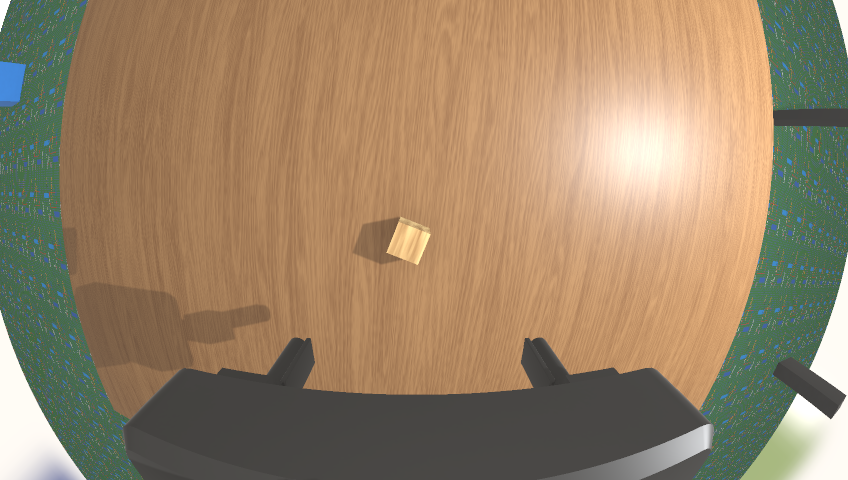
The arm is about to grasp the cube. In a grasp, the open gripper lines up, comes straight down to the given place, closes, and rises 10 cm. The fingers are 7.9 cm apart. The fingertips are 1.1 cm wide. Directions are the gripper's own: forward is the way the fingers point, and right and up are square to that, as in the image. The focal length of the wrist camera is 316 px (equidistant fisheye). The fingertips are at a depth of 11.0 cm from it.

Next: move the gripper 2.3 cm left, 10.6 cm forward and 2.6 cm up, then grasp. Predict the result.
It's held firmly, and lifts cleanly.
